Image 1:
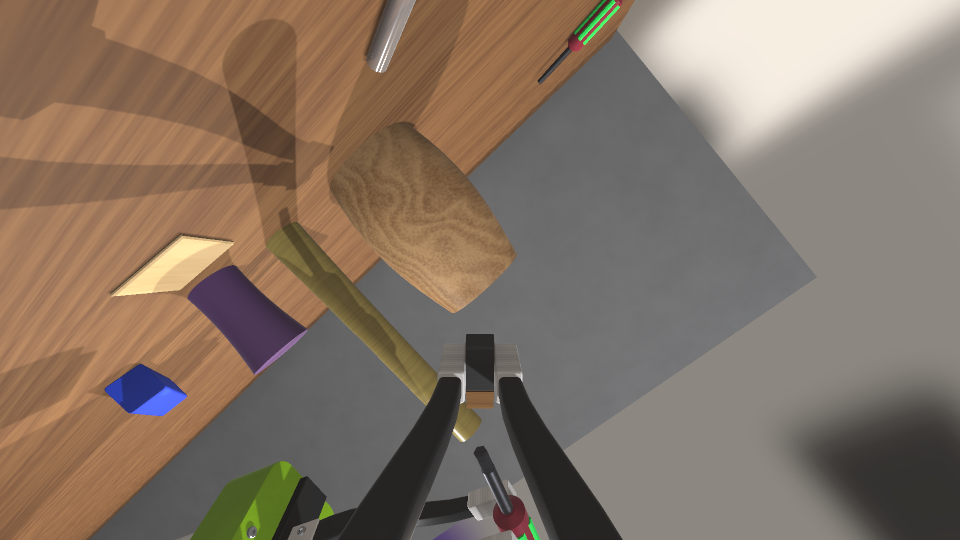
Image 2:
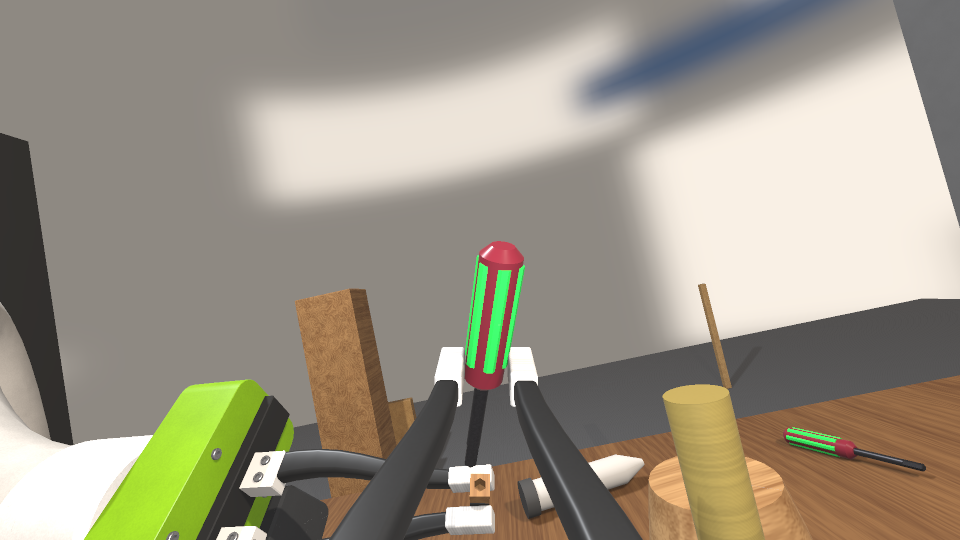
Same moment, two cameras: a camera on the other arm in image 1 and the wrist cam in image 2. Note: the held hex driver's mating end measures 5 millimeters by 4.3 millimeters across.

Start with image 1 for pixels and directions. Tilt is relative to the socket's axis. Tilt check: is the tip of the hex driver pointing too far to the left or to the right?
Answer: left

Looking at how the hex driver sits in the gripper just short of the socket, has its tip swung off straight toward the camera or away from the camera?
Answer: Its tip has swung 6° toward the camera.

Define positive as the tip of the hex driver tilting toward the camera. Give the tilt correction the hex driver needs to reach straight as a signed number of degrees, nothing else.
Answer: -6

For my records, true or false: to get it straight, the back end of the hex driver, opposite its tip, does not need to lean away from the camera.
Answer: True

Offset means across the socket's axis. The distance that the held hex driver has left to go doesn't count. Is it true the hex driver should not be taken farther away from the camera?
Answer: No

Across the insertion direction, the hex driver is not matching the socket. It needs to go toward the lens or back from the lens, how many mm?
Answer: Back from the lens, 3.9 mm.
